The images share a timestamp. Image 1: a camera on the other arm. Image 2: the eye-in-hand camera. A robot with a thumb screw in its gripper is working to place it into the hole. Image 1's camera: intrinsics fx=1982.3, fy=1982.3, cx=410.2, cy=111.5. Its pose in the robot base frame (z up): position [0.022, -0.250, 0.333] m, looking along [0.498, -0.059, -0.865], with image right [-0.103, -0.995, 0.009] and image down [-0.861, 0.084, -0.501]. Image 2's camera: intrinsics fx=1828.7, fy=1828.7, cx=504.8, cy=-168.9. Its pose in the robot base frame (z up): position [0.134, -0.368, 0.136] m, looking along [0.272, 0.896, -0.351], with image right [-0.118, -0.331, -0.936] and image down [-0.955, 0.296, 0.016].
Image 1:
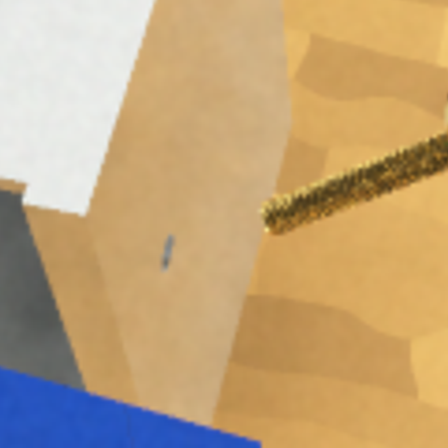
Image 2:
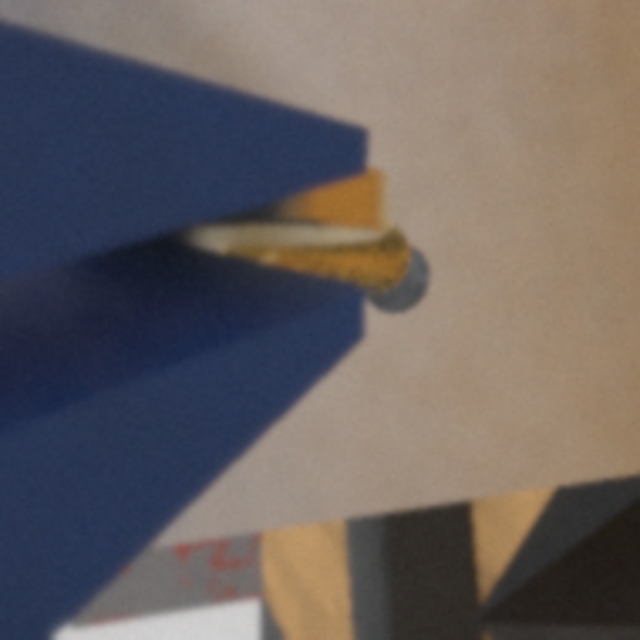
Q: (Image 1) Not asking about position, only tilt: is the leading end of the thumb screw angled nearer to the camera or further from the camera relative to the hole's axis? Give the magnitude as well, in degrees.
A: Further, 20 degrees

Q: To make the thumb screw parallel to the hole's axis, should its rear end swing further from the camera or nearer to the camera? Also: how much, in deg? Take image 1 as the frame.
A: Further, 20 degrees

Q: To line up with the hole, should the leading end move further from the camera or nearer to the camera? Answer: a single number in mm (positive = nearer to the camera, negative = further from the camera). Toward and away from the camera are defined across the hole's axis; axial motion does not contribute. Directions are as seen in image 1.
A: -2.6

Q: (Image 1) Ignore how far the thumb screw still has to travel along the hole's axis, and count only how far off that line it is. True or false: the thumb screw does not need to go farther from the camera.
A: False

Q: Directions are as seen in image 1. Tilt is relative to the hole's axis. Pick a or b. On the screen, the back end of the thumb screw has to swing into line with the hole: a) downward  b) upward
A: a

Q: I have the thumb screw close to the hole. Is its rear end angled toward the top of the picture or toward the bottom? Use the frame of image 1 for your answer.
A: Top

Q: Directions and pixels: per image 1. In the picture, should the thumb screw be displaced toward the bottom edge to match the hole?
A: Yes
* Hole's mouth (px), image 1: (167, 253)
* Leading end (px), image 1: (269, 219)
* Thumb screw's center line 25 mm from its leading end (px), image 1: (437, 154)
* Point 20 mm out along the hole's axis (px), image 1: (314, 281)
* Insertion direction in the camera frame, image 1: [-0.98, -0.18, 0.09]
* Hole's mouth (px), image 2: (396, 278)
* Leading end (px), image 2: (376, 255)
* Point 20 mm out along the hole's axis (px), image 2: (487, 350)
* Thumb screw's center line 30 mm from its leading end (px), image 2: (246, 215)
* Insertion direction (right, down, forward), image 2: [-0.35, 0.00, 0.94]
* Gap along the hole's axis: 12.9 mm
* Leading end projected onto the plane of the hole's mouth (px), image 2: (327, 217)
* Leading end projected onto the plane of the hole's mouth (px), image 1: (173, 201)

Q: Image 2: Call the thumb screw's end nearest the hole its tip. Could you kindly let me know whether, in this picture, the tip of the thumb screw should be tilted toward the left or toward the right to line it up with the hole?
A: The tip should be tilted toward the left.

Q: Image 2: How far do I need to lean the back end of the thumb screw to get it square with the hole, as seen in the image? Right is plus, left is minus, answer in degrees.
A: 29°
